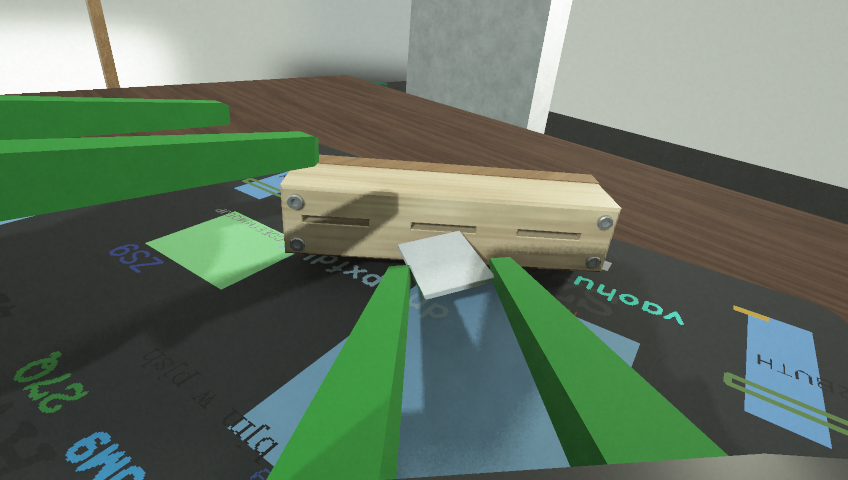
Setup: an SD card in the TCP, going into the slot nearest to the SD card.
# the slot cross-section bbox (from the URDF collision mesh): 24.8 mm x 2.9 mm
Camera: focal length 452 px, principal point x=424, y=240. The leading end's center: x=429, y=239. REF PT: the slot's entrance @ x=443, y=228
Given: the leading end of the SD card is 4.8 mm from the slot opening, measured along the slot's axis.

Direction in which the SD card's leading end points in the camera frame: [-0.30, -0.48, 0.82]
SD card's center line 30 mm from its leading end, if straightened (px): x=431, y=285
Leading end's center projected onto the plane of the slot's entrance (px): x=428, y=233
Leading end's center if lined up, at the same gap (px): x=444, y=234
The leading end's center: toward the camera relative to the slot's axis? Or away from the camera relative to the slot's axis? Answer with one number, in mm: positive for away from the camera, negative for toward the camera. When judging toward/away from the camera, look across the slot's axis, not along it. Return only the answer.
1.7
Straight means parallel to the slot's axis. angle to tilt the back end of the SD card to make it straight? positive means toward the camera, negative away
+3°
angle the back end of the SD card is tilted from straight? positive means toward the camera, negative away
-3°
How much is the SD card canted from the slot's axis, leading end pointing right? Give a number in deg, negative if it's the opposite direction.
-16
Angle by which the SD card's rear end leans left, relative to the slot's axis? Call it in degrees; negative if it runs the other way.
-16
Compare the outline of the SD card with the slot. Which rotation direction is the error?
Counterclockwise
